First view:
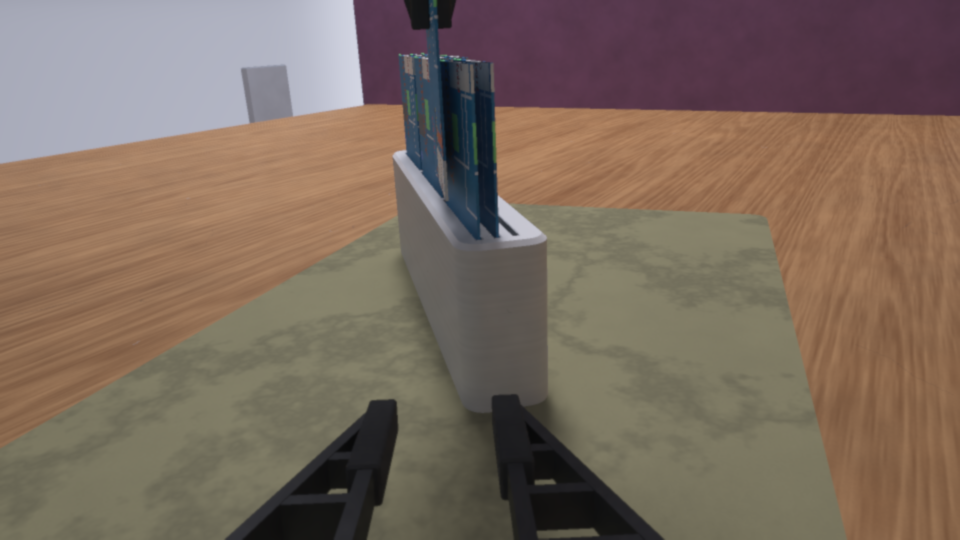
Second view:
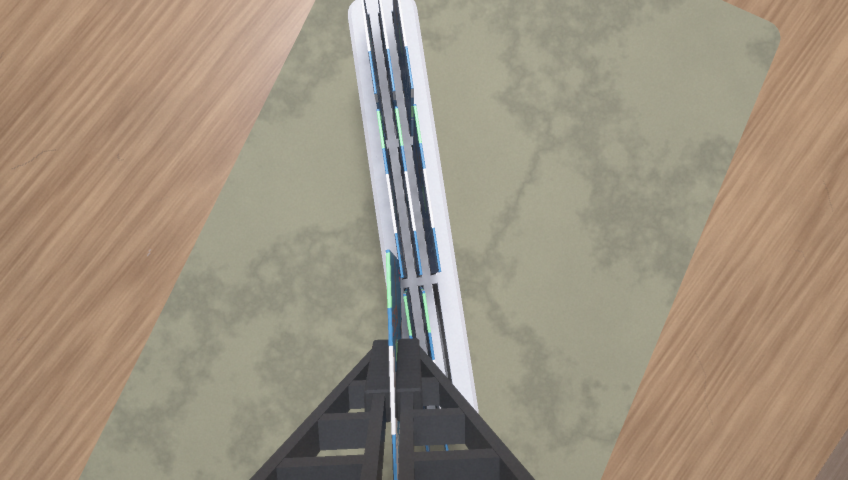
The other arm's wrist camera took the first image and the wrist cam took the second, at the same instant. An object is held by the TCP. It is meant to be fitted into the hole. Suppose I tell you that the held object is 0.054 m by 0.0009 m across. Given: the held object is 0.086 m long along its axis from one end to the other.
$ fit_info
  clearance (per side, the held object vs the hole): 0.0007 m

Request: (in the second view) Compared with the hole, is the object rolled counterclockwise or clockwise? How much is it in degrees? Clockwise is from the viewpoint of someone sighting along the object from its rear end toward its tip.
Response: Clockwise, 6.3°
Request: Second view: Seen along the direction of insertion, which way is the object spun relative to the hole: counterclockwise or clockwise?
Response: It's spun clockwise.
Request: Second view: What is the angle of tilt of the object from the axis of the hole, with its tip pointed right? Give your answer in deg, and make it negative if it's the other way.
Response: 0.0
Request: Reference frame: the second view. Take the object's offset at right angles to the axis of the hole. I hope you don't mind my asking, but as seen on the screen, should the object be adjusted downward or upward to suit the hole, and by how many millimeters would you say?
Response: Downward, 9 mm
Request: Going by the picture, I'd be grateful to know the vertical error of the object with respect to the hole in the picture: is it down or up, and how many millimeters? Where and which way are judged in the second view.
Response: Up, 9 mm
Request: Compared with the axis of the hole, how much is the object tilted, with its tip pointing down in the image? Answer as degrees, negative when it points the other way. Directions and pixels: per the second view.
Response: 0.0
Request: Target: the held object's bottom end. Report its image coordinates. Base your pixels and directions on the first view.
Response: (441, 183)
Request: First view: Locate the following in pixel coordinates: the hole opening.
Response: (494, 213)
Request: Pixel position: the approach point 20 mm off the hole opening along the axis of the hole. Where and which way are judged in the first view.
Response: (492, 157)
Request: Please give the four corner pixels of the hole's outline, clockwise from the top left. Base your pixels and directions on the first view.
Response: (473, 197), (479, 196), (519, 234), (513, 235)
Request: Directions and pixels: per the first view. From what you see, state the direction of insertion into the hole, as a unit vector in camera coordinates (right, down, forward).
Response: [0.04, 0.94, 0.34]
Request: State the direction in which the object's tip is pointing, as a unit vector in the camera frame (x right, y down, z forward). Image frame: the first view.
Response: [0.04, 0.94, 0.34]
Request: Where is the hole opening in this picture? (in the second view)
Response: (444, 350)
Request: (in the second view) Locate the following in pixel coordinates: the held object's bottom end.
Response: (401, 330)
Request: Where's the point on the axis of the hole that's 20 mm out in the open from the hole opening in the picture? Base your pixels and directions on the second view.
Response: (448, 358)
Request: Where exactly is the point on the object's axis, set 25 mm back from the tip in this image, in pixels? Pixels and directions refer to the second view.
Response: (399, 338)
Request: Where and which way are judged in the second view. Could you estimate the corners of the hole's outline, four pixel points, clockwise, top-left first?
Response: (432, 284), (437, 283), (457, 418), (452, 419)
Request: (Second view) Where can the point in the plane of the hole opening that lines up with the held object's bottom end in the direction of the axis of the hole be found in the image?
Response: (401, 327)
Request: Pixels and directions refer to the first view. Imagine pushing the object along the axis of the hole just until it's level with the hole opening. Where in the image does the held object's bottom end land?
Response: (442, 210)
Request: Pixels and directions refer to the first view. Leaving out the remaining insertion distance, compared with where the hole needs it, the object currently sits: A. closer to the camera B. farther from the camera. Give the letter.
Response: B
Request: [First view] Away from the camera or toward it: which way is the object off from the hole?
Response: away
